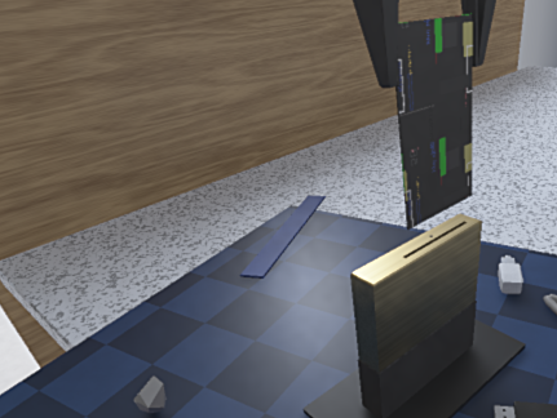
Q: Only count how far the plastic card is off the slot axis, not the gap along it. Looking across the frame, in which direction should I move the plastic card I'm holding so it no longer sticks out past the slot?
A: To the left.
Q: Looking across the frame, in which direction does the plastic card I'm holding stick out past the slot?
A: To the right.
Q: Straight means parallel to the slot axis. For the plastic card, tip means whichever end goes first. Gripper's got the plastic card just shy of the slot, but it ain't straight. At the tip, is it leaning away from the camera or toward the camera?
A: Toward
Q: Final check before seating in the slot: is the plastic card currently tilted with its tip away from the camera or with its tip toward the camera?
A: It is tilted with its tip 4° toward the camera.
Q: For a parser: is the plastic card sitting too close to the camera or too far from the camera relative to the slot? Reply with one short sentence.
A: It is too close to the camera.
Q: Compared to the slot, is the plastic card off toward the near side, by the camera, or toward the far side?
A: Toward the near side, 17.5 mm.
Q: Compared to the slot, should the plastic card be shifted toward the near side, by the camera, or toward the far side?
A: Toward the far side, 17.5 mm.
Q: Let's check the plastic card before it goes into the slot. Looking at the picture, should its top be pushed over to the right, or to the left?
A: Right
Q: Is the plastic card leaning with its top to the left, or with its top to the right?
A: Top to the left
